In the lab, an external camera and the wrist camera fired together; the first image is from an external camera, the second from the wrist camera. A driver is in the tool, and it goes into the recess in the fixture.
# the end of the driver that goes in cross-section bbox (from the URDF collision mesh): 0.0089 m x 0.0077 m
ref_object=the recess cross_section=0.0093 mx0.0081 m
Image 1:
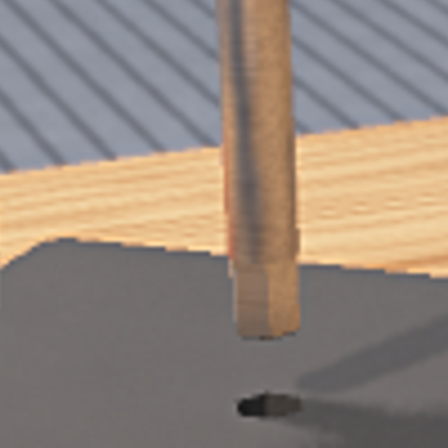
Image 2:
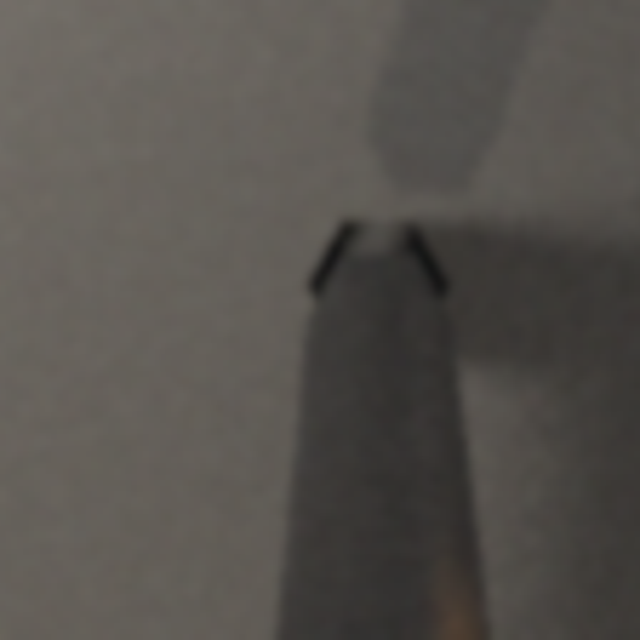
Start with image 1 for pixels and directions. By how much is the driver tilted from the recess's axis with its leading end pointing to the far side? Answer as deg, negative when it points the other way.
0
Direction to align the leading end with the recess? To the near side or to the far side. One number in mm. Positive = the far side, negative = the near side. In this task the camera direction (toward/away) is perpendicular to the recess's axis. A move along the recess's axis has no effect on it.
0
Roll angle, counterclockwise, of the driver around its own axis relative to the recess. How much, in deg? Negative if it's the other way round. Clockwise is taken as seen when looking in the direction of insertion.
0
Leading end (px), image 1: (267, 329)
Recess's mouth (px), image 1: (270, 406)
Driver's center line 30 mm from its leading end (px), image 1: (256, 94)
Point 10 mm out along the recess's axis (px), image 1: (266, 330)
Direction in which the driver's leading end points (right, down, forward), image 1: [0.02, 0.96, 0.29]
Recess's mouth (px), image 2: (378, 285)
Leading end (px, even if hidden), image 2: (379, 321)
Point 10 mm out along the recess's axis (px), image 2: (379, 322)
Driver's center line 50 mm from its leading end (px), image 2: (382, 601)
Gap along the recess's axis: 10 mm
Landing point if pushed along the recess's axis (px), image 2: (378, 283)
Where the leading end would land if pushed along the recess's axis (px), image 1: (270, 405)
